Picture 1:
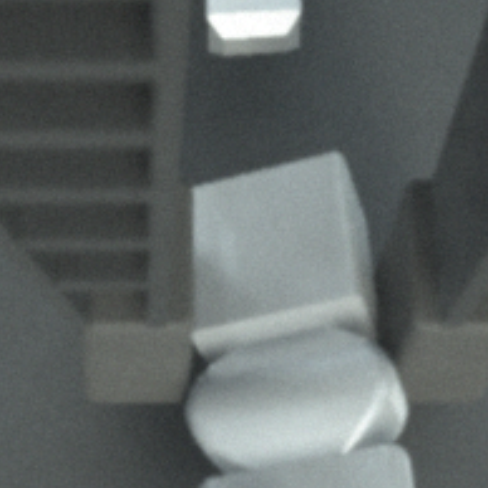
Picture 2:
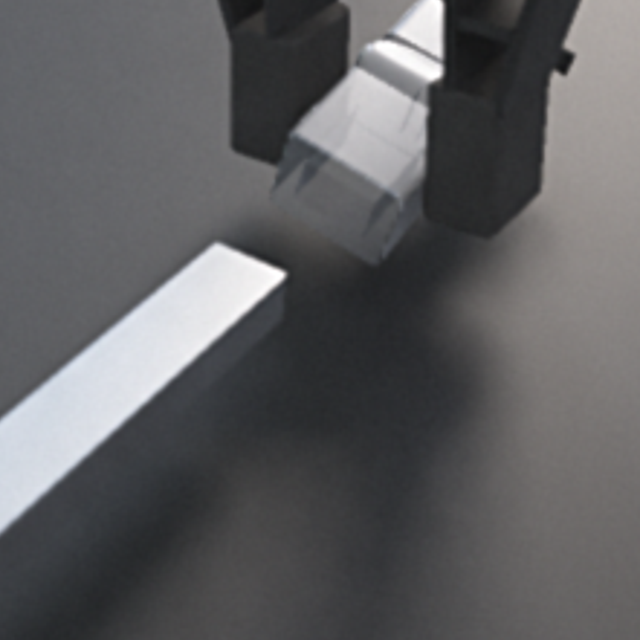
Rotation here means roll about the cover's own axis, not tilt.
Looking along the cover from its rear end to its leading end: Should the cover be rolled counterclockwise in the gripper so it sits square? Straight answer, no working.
no
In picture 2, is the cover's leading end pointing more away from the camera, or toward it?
toward
